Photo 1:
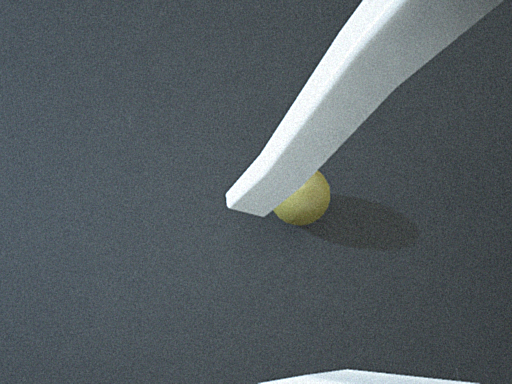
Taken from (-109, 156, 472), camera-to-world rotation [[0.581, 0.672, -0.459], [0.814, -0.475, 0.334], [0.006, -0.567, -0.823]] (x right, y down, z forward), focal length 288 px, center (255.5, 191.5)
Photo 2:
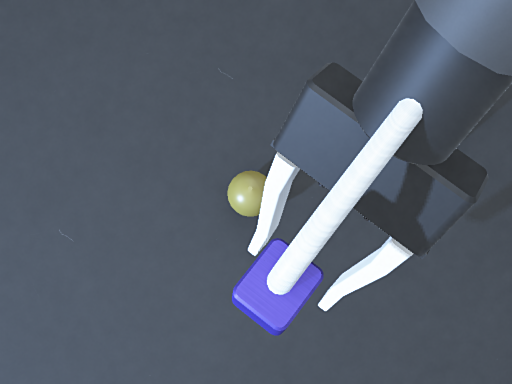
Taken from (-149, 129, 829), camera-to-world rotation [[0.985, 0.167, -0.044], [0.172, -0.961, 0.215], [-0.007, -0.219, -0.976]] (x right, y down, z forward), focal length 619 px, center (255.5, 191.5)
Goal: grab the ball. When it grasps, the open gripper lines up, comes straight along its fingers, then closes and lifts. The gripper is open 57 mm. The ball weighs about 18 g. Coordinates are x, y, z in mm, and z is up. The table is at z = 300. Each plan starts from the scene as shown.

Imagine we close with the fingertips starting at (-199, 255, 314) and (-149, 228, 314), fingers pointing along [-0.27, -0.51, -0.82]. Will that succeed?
Yes

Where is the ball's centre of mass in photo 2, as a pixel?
(250, 193)

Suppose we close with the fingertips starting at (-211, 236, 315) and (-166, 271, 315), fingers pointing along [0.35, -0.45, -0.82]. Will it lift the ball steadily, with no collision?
No

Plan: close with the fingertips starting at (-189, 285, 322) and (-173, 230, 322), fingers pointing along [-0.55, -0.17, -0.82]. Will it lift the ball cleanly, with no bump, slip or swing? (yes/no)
no

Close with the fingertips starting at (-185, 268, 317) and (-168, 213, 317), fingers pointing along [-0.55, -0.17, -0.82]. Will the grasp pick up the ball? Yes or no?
Yes

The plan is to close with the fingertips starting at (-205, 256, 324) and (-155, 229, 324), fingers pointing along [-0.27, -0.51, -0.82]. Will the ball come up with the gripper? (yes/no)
yes
